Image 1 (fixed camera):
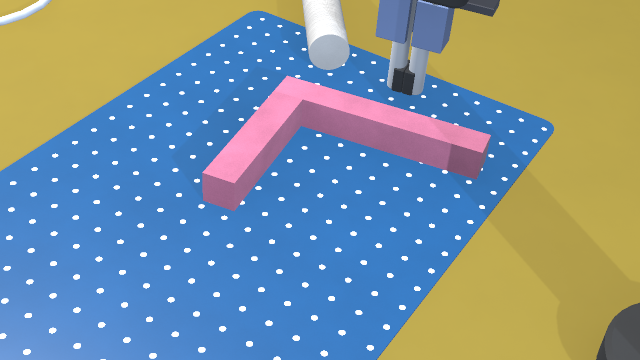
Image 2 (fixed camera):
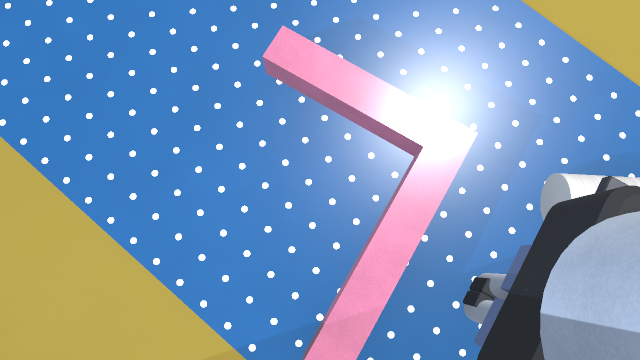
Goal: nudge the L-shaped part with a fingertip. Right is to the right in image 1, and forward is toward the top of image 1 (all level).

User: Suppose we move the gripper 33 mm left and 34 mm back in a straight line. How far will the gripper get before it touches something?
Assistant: About 42 mm
